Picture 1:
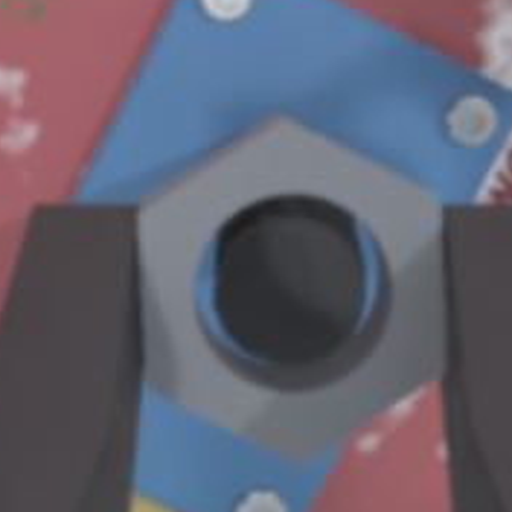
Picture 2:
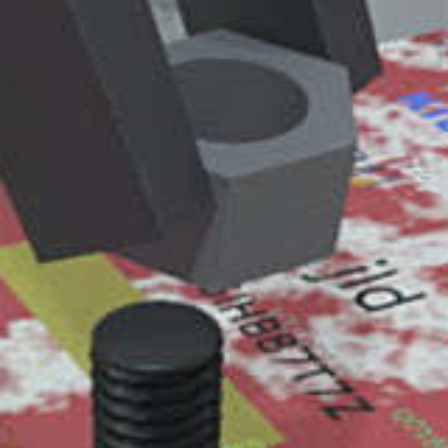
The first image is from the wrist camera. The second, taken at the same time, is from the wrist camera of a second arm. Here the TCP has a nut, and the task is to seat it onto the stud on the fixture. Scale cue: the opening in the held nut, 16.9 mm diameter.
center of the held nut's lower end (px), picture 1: (285, 273)
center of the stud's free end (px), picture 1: (290, 293)
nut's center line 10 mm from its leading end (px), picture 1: (291, 287)
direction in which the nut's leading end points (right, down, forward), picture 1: [-0.05, 0.01, 1.00]
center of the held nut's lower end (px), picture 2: (209, 214)
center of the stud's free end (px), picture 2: (156, 331)
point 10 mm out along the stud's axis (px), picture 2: (156, 254)
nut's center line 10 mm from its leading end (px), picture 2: (221, 131)
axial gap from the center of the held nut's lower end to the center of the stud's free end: 16.1 mm
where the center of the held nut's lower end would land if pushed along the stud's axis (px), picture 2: (206, 342)
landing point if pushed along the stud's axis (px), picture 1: (282, 231)
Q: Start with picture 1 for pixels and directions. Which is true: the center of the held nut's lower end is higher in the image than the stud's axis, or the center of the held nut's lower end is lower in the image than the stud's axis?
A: higher
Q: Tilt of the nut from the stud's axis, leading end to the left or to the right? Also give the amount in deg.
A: 2° left
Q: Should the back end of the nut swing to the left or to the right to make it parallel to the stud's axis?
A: left
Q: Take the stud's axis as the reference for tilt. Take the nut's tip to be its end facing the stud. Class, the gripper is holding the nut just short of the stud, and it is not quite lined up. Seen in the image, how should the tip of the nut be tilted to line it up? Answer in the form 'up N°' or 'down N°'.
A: up 8°
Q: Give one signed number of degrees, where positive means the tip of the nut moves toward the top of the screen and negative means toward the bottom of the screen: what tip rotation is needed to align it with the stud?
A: 8
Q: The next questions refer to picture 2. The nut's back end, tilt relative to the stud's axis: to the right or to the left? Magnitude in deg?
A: 6° right
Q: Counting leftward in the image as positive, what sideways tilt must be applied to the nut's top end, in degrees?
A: 6°
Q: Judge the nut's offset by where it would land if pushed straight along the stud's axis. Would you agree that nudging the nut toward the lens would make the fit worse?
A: Yes
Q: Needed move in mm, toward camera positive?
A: -2.6 mm
